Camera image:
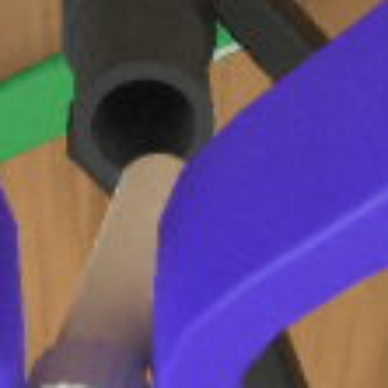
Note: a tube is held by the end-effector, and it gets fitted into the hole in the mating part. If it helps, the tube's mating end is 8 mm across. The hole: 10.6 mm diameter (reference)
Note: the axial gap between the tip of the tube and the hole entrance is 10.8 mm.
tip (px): [161, 188]
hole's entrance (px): [143, 127]
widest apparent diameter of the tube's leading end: 75 px
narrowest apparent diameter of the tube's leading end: 67 px
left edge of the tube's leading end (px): [124, 187]
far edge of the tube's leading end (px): [162, 222]
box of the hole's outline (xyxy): [91, 79, 196, 173]
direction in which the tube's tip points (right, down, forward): [0.20, -0.61, 0.76]
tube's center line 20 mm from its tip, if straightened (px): [169, 306]
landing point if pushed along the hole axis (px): [157, 133]
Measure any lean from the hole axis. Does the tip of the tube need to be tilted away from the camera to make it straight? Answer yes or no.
no
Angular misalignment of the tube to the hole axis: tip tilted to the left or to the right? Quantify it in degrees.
11 deg right
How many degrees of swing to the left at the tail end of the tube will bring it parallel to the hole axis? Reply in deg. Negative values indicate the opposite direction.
-11
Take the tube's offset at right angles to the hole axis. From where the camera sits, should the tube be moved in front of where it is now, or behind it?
in front
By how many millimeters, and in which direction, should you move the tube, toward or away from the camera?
0.8 mm toward the camera
